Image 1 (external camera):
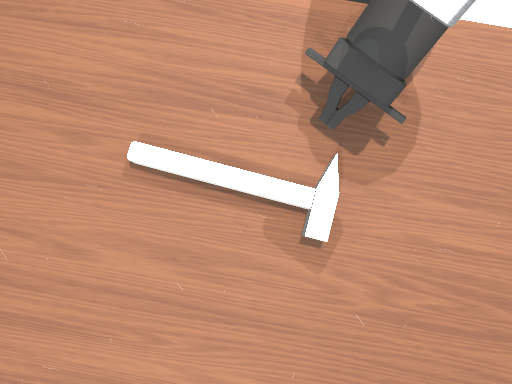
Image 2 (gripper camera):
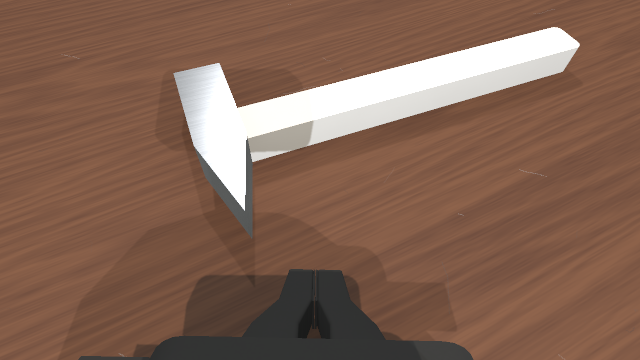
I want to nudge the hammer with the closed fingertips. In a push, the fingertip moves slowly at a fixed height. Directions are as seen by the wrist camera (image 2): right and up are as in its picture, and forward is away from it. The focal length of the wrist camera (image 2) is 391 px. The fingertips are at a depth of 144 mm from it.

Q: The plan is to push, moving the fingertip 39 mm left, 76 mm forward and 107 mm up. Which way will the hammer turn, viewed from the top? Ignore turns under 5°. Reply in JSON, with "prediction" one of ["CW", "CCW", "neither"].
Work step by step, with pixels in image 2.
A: The push goes from (315, 282) to (248, 56).
In image 2, it goes mostly up.
The center of mass is at (246, 126).
The push's line passes right of the center of mass.
Pushing up, right of the center of mass, turns it counterclockwise.
Answer: {"prediction": "CCW"}

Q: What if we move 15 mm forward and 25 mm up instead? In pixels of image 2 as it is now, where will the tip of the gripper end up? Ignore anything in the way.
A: (315, 212)
